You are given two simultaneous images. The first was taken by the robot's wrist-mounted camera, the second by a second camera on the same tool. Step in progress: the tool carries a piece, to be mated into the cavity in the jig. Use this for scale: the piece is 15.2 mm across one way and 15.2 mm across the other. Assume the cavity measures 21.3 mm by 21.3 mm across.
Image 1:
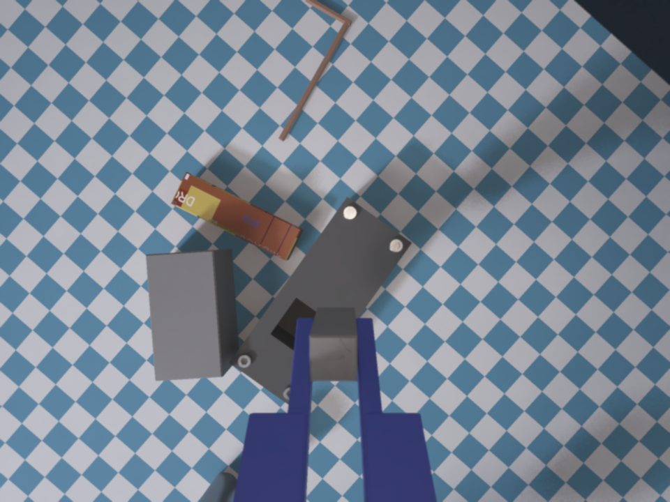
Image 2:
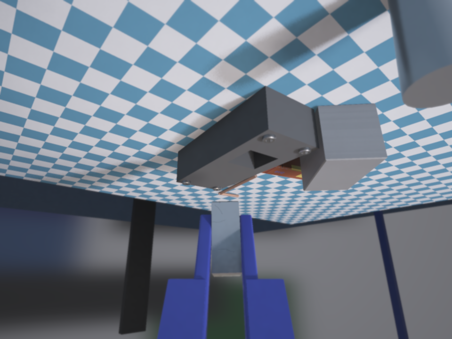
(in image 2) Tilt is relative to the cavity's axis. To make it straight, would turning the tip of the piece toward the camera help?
Yes
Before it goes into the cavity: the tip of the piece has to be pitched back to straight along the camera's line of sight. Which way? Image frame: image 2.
Toward the lens
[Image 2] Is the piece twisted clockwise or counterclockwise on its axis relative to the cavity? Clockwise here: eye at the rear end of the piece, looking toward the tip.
Counterclockwise
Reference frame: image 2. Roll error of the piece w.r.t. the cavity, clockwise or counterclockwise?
Counterclockwise
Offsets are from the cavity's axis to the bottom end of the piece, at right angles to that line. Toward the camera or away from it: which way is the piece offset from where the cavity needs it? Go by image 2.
Away
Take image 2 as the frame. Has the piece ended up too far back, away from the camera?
Yes
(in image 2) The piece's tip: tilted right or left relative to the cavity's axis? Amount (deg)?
Left, 1°
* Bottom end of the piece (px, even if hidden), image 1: x=336, y=325
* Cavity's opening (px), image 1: x=301, y=328
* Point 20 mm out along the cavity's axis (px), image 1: x=297, y=338
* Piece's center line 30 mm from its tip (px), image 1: x=334, y=350
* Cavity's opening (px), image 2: x=252, y=160
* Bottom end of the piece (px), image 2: x=225, y=204
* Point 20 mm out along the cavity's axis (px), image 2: x=254, y=193
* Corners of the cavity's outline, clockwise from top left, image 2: x=227, y=162, x=250, y=150, x=278, y=158, x=254, y=169
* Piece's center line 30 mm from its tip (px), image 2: x=226, y=258
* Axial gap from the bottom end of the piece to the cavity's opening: 25 mm
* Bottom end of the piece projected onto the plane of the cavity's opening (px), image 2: x=224, y=164
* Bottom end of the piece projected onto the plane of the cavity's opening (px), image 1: x=336, y=314
